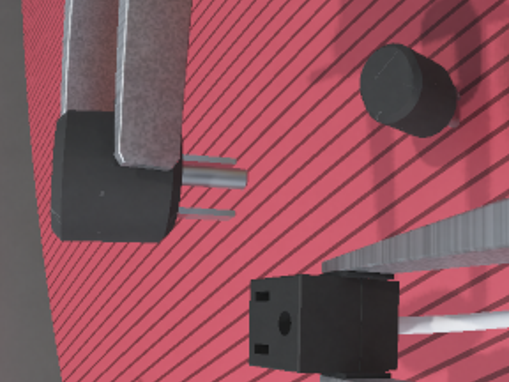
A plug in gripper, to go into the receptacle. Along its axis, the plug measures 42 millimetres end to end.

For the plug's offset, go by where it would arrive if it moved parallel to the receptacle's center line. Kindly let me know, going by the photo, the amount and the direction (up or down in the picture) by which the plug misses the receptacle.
Up, 31 mm

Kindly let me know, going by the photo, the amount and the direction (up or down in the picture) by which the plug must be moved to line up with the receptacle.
Down, 31 mm

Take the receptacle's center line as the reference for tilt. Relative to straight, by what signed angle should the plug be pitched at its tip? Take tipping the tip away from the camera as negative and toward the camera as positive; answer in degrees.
-11.3°
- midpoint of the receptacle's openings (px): [272, 323]
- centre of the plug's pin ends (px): [239, 185]
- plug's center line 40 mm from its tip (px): [63, 177]
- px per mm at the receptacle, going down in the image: 4.3
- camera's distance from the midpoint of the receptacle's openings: 14.6 cm
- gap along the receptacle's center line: 9 mm
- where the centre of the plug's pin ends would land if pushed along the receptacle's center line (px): [271, 189]
